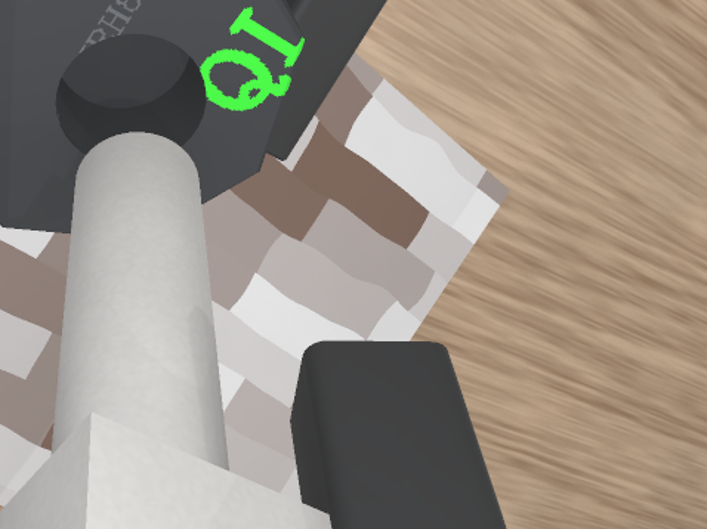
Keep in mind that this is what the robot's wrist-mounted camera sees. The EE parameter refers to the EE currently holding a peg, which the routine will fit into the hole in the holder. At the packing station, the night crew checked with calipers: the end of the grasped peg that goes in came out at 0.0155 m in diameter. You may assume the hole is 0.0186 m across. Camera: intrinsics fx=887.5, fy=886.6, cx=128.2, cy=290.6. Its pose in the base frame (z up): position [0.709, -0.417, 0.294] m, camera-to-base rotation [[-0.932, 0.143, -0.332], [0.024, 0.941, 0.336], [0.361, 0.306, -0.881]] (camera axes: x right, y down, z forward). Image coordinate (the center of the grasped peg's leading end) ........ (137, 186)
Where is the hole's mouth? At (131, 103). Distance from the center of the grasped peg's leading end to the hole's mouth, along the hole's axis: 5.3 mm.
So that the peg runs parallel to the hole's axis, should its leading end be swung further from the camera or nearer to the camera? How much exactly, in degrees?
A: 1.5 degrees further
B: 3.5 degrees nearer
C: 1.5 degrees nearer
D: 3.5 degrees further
B
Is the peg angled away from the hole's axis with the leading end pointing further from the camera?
yes
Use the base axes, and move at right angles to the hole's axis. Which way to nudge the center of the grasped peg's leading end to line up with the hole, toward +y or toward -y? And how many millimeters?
8.0 mm -y
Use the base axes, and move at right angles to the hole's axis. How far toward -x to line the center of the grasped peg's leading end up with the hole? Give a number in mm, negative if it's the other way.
-1.4
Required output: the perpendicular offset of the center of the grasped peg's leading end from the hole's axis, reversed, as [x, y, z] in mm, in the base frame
[1.4, -8.0, 3.2]
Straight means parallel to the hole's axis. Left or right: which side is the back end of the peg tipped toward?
Left
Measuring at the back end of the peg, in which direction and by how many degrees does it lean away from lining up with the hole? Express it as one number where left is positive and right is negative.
+4.3°
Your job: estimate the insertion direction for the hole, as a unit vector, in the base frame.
[-0.26, -0.40, -0.88]
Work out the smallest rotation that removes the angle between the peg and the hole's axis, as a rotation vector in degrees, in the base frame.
[-2, -4, 3]
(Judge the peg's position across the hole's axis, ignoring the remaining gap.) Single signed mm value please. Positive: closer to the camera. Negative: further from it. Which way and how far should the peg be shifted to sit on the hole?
8.6
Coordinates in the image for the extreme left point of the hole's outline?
(57, 115)
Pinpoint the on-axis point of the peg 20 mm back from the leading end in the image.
(137, 289)
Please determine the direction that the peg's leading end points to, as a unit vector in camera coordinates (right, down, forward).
[0.00, -0.64, 0.76]
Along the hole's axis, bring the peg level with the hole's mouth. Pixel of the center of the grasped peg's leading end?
(133, 162)
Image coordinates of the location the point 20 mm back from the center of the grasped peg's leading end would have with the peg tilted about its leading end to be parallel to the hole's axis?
(153, 295)
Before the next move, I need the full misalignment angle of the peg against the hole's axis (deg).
5.6
